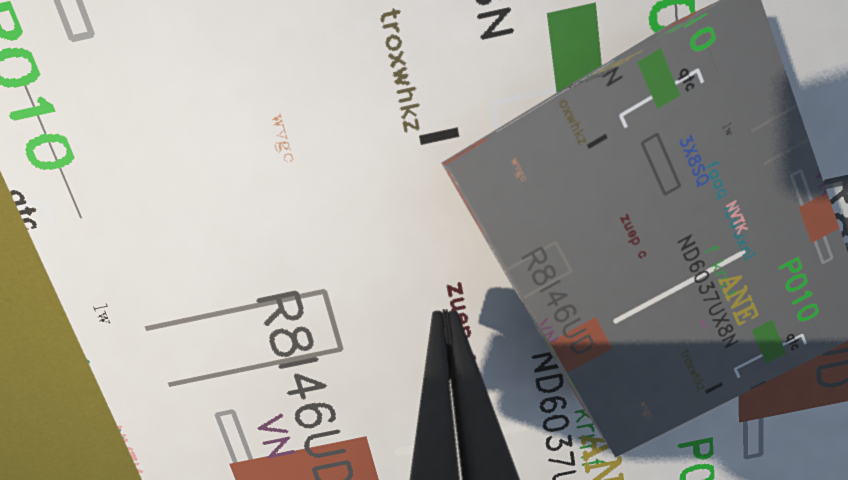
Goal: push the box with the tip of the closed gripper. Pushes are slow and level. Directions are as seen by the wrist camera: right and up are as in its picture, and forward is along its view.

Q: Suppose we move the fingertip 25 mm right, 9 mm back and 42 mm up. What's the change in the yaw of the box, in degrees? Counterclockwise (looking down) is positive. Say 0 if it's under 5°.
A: -19

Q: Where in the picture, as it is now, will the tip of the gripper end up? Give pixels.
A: (528, 194)

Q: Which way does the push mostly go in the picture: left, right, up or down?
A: up

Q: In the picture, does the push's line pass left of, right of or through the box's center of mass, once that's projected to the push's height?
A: Left of it
